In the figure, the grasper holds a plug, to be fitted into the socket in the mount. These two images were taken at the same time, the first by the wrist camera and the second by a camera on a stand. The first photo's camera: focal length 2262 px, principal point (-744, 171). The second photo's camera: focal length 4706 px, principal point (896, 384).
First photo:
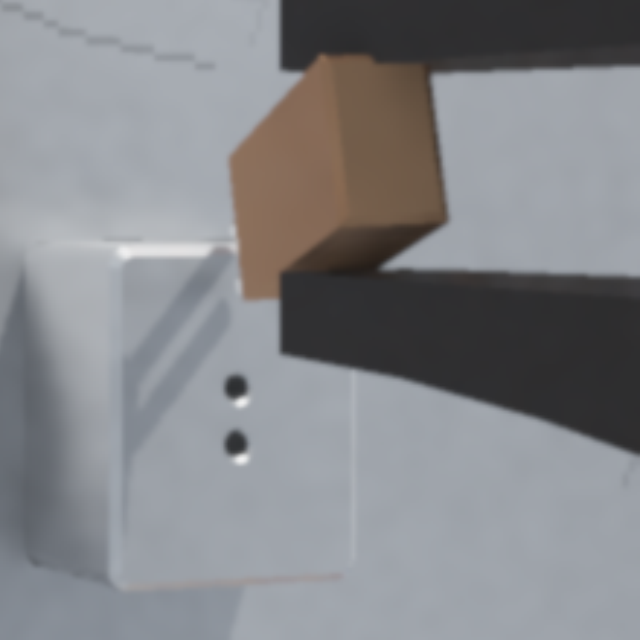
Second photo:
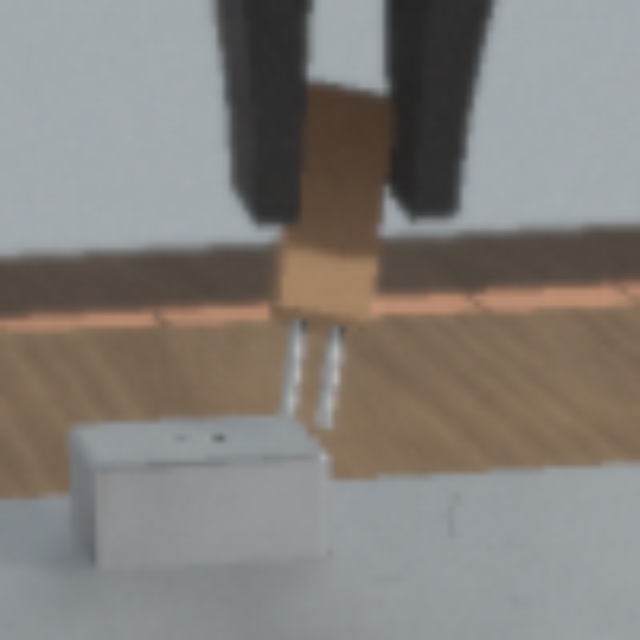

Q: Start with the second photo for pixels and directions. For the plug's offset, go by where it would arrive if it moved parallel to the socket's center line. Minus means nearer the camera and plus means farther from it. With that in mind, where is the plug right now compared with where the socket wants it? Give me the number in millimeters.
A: +1.4 mm
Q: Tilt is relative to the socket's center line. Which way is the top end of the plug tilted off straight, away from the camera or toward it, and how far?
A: Away from the camera, 28 degrees
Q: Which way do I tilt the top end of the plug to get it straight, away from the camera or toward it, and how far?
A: Toward the camera, 28 degrees
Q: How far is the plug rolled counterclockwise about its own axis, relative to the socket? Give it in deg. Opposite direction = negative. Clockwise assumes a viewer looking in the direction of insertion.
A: 0
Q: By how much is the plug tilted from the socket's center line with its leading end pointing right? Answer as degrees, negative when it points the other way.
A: -8
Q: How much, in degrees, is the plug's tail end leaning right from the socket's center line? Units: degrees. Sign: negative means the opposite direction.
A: 8
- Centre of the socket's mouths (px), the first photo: (238, 416)
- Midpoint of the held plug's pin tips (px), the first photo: (244, 257)
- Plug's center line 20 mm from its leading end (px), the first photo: (363, 155)
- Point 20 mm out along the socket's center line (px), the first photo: (609, 475)
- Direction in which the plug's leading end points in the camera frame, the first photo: [0.20, 0.22, 0.95]
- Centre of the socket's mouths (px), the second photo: (197, 438)
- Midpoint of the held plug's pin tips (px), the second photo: (305, 422)
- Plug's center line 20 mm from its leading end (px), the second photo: (343, 134)
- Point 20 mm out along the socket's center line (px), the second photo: (192, 133)
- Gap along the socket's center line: 0.7 mm
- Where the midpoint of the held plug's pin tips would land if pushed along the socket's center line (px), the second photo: (305, 432)
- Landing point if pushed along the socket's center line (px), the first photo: (234, 257)
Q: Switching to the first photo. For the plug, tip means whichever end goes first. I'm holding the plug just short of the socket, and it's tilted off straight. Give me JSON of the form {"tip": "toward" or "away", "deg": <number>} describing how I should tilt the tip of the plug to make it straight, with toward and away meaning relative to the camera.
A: {"tip": "toward", "deg": 27}
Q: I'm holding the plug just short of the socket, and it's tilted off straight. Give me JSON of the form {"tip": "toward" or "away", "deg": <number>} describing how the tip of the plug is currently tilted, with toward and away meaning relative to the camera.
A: {"tip": "away", "deg": 27}
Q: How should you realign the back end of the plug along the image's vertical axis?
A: Tilt it down
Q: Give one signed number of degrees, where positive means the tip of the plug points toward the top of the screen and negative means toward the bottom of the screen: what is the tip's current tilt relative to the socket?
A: -10
